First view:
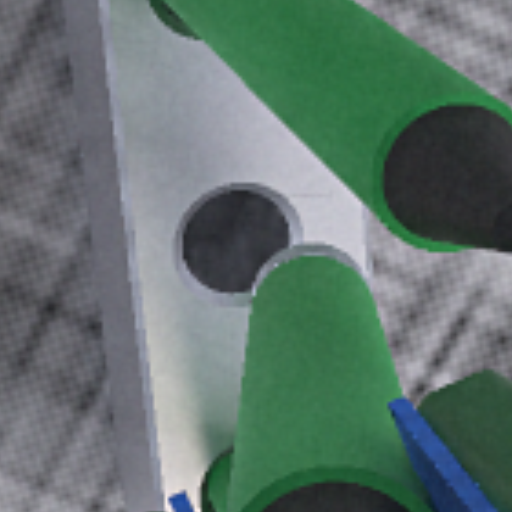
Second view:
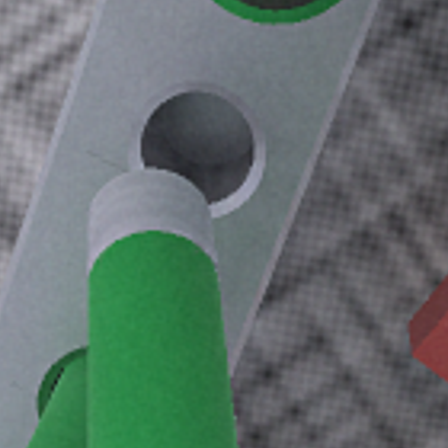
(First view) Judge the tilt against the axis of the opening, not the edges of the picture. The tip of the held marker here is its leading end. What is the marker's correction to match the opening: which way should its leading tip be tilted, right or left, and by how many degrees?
Left, 14 degrees
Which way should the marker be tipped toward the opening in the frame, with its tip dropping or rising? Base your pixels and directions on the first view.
rising
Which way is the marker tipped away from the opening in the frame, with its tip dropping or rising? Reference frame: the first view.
dropping
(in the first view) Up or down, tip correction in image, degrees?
Up 10°
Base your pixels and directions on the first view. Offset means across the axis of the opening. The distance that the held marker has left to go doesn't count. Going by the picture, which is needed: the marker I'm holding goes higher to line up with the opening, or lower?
lower
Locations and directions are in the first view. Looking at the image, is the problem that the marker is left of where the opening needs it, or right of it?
It's right of it.
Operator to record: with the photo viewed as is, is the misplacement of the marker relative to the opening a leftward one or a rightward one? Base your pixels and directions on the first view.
Rightward
